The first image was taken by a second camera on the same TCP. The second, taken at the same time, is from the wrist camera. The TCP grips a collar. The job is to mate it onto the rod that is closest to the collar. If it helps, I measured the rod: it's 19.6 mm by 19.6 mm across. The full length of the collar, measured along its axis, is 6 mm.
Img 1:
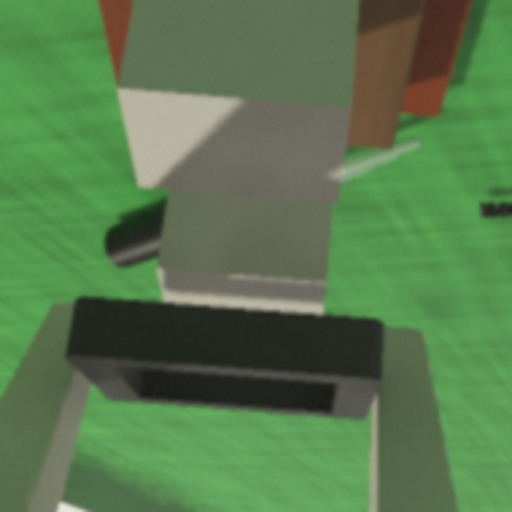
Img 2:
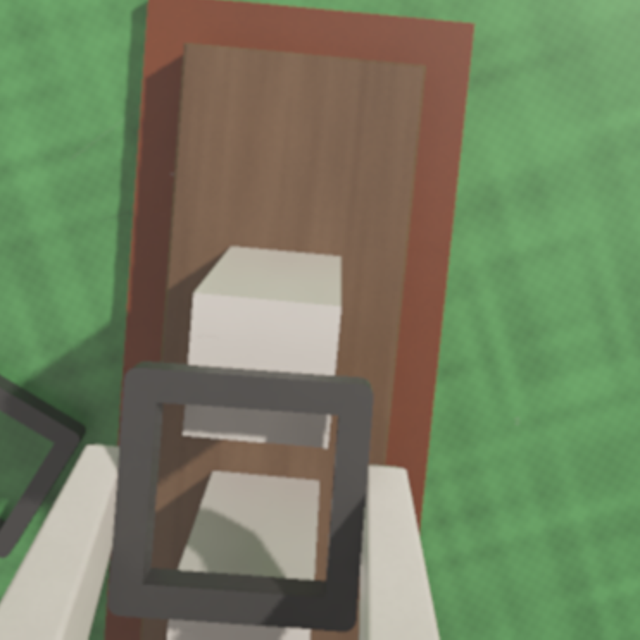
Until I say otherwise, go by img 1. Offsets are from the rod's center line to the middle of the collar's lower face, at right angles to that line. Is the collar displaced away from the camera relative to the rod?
No
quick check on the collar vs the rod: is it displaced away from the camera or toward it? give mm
toward the camera, 13.0 mm
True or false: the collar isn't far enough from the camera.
True
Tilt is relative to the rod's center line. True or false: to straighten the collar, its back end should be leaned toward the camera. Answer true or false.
true
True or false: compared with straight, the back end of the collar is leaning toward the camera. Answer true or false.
false
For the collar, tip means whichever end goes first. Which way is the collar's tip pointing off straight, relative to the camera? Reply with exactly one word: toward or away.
toward
